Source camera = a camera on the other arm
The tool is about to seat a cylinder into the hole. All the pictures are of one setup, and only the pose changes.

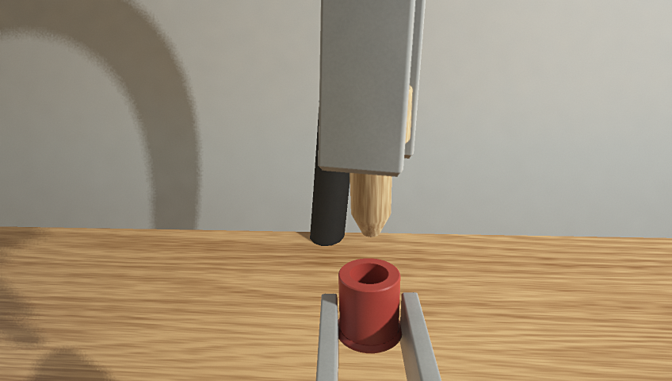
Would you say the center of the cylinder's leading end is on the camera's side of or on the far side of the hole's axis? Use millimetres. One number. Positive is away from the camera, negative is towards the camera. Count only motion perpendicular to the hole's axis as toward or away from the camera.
1.5
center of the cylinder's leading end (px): (370, 232)

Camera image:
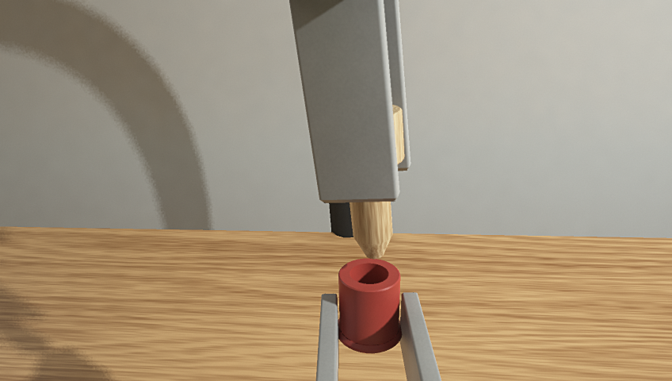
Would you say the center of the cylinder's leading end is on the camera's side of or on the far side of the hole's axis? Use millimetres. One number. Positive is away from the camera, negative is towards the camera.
-0.5
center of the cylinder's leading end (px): (374, 254)

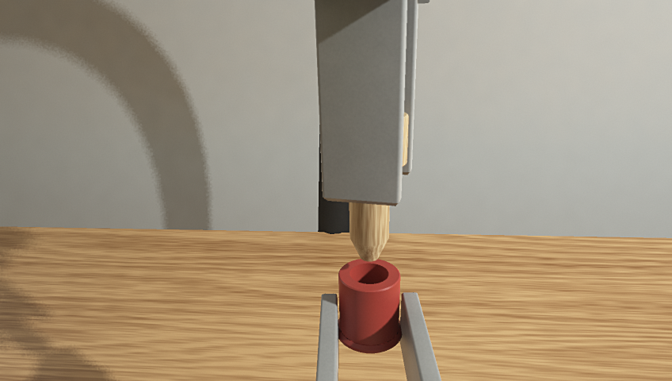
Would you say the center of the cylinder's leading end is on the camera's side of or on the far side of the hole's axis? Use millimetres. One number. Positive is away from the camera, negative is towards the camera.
0.0
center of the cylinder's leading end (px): (369, 257)

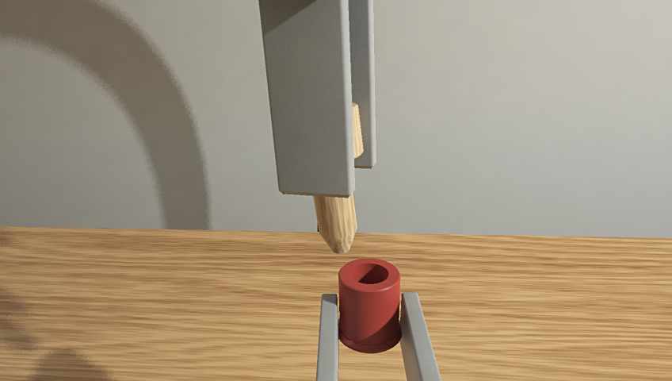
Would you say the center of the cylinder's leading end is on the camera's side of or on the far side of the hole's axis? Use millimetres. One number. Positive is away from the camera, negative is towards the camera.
2.3
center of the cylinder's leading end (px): (341, 249)

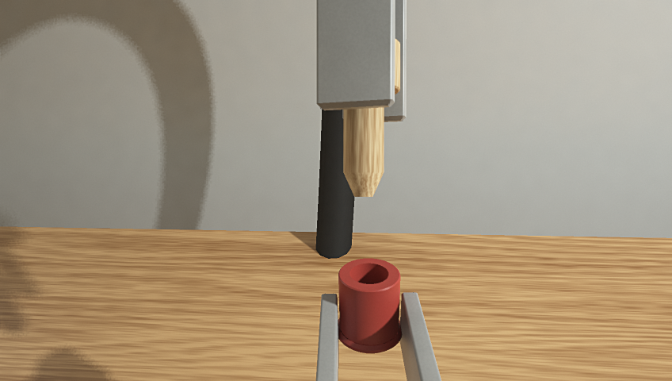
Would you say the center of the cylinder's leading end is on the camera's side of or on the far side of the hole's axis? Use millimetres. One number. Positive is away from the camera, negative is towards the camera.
0.5
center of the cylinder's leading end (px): (363, 196)

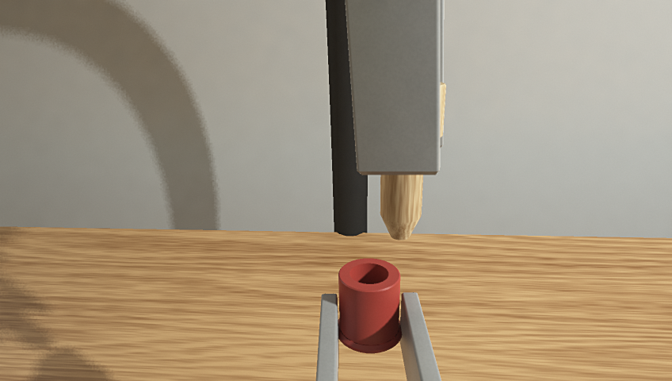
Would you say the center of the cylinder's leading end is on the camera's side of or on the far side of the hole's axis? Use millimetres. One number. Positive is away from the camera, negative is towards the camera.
-1.0
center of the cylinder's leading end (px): (399, 235)

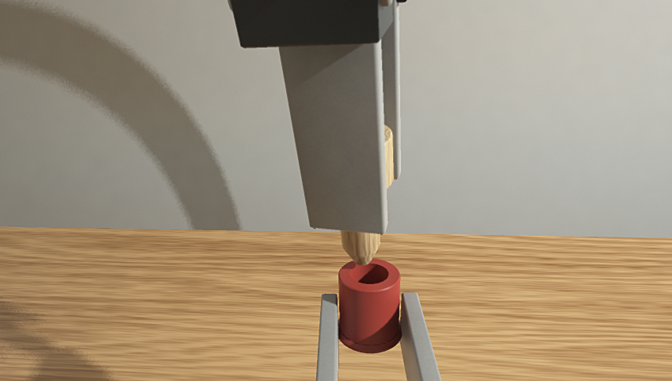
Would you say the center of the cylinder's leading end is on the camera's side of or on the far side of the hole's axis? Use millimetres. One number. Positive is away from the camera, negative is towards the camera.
3.8
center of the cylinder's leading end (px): (362, 259)

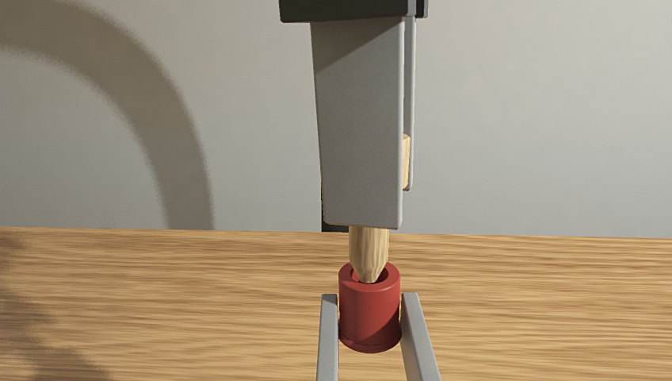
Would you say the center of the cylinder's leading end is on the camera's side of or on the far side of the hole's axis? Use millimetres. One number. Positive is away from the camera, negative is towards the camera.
-4.0
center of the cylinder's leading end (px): (367, 278)
